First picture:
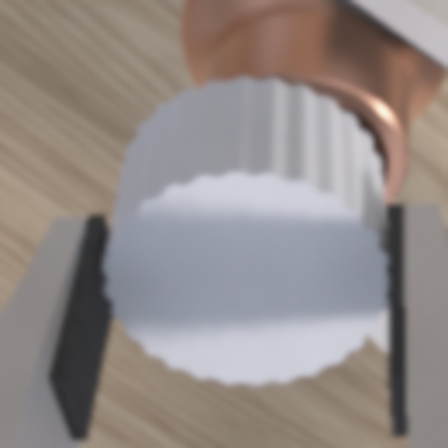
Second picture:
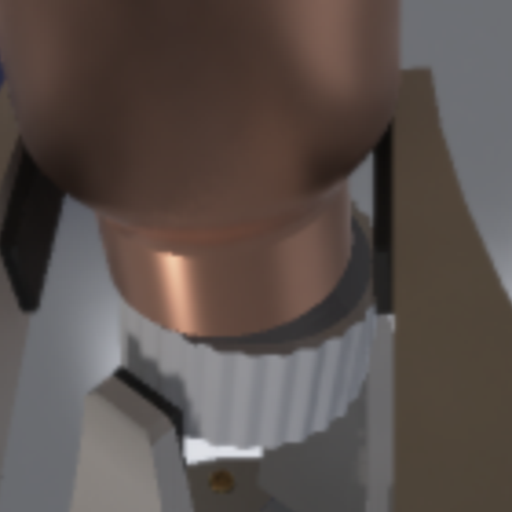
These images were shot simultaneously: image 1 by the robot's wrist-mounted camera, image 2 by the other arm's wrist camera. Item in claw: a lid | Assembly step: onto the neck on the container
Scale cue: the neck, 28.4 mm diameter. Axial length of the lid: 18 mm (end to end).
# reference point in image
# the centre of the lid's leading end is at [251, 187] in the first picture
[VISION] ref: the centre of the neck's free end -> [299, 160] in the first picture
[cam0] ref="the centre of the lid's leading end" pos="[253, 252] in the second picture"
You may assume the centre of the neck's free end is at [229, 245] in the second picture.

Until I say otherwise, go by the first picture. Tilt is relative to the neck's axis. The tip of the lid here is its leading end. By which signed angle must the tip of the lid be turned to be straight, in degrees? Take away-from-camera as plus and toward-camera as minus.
-8°
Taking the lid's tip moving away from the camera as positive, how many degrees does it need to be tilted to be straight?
-8°
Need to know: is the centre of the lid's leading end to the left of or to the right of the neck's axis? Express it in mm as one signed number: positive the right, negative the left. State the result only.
-5.6
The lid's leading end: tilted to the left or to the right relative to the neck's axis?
left
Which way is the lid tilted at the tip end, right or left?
Left
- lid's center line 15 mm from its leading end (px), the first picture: [247, 266]
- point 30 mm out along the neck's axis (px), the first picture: [276, 344]
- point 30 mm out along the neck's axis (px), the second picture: [252, 402]
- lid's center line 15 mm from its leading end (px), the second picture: [245, 331]
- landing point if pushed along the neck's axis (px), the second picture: [248, 213]
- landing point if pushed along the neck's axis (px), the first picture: [258, 150]
